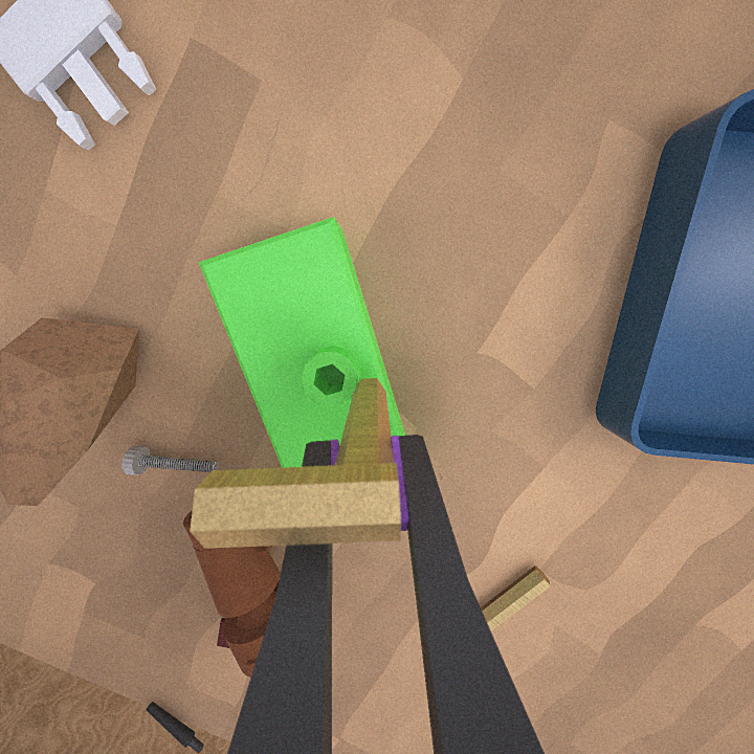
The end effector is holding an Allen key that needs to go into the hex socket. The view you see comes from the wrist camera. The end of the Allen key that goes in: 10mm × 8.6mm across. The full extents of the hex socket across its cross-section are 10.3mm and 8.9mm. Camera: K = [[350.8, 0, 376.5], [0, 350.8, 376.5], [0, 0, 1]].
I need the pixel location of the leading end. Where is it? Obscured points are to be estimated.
(369,391)

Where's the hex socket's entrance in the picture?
(329,379)

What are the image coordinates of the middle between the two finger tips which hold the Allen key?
(365,443)

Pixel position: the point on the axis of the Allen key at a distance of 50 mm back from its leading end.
(364,468)

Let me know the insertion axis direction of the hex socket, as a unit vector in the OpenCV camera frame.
[0.02, -0.24, 0.97]

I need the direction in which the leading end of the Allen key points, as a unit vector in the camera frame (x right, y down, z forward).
[0.00, -0.21, 0.98]

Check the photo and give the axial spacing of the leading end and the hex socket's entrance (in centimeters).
0.20 cm

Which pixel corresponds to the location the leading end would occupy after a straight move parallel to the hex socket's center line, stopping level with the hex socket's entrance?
(369,390)

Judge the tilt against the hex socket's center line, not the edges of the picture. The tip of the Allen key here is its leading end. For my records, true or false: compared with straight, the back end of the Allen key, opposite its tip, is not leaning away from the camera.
True

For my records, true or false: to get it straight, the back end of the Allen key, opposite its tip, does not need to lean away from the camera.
False

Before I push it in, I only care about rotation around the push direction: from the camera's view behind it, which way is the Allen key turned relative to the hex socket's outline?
Clockwise

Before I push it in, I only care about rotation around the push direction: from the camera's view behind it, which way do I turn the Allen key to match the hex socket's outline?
Counterclockwise
